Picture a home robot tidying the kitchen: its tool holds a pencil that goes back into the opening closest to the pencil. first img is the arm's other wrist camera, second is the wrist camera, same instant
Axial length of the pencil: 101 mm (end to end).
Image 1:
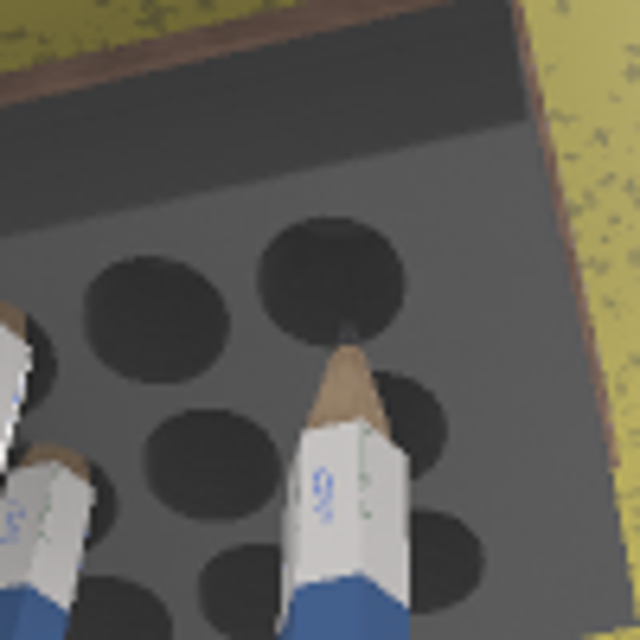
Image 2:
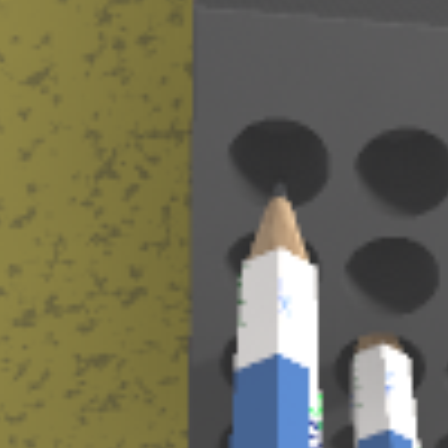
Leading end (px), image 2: [279, 185]
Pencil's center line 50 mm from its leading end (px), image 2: [275, 420]
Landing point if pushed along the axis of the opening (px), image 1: [349, 281]
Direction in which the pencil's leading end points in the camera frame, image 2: [-0.07, -0.62, 0.78]
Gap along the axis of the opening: 9 mm
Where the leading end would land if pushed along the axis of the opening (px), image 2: [280, 153]
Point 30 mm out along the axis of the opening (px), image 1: [325, 451]
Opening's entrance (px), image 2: [278, 165]
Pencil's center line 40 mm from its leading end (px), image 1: [344, 583]
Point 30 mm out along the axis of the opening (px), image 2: [275, 282]
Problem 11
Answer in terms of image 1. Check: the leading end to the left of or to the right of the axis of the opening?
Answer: Right
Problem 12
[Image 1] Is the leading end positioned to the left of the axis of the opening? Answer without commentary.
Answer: No
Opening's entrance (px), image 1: [331, 283]
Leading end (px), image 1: [348, 326]
